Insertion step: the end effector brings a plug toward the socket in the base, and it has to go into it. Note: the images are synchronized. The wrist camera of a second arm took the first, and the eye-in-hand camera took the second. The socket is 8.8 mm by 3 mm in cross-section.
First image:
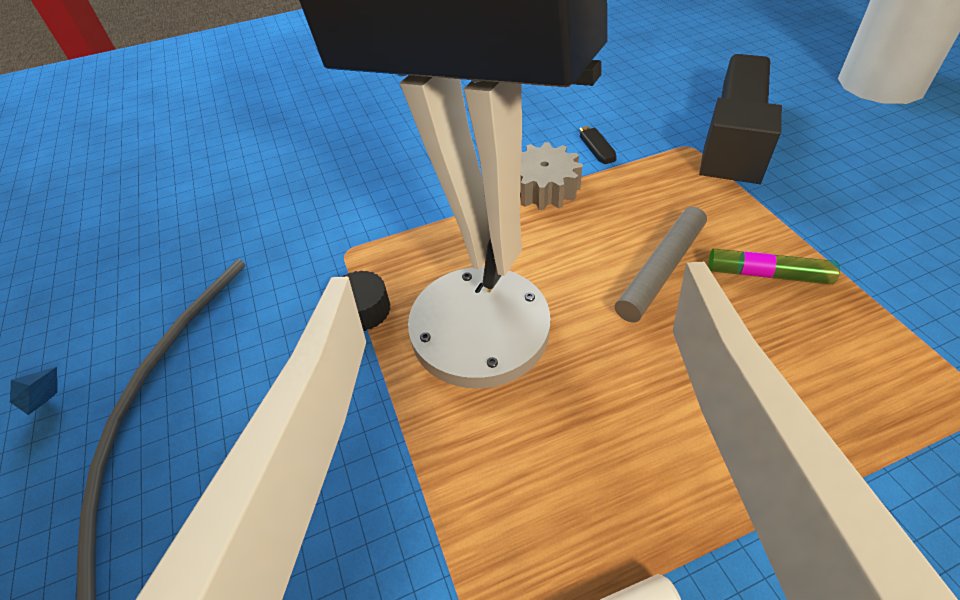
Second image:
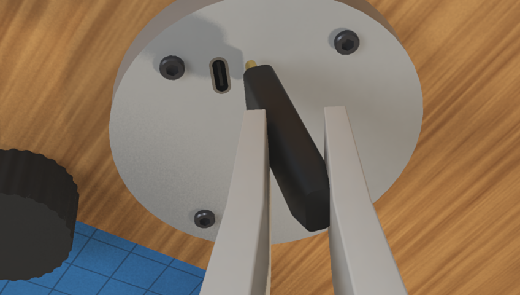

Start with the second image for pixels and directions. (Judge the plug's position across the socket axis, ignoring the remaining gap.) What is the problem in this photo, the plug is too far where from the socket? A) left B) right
B
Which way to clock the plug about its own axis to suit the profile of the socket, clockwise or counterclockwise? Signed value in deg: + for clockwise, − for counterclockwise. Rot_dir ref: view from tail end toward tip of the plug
-2.0
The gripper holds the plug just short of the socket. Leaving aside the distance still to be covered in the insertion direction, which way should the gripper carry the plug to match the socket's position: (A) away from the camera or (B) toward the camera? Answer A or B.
A
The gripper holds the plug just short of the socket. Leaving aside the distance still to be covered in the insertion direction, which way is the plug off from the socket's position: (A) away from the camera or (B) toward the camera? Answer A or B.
B
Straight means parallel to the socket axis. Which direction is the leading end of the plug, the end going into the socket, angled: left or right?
left
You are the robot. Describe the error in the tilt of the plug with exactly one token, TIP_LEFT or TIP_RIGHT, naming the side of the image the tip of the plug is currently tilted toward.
TIP_LEFT
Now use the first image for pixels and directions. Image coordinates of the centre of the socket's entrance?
(479, 287)
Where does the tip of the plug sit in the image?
(490, 287)
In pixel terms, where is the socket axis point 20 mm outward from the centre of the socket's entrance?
(477, 263)
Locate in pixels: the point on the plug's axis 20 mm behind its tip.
(494, 265)
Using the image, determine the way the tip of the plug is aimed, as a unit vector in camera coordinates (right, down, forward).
[-0.09, 0.59, 0.80]
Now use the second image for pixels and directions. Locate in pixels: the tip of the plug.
(251, 75)
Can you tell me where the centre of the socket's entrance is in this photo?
(220, 75)
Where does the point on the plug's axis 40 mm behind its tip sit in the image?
(307, 187)
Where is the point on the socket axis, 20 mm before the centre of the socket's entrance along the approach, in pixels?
(226, 127)
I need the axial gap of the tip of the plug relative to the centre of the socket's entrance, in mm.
2.6 mm
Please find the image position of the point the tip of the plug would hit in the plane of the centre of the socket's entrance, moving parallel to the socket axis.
(250, 69)
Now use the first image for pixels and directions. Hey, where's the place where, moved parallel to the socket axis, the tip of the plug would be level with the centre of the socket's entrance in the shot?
(491, 290)
